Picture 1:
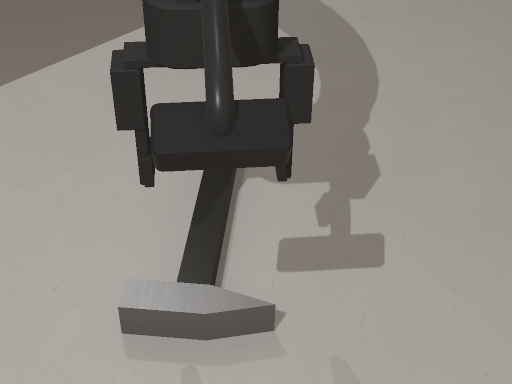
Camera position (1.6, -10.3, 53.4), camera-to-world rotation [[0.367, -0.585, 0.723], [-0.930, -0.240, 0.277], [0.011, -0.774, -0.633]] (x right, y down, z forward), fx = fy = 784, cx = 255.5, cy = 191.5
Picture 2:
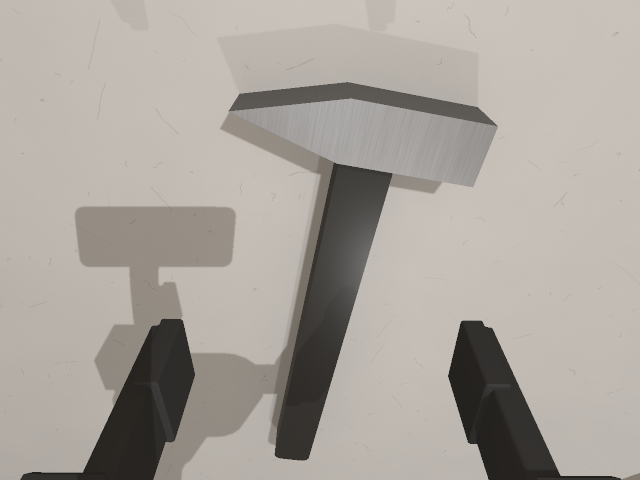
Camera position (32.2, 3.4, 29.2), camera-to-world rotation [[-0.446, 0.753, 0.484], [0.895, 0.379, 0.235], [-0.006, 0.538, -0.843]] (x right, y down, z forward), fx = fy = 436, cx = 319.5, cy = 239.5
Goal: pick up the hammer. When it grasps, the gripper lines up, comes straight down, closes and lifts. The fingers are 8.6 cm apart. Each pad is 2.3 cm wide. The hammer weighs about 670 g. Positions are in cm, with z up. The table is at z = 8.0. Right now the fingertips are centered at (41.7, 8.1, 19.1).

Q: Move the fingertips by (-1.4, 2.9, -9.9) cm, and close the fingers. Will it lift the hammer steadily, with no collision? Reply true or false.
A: true

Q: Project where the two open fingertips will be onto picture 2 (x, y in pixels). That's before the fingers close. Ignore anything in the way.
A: (300, 206) and (466, 206)

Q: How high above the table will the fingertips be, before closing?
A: 1.2 cm
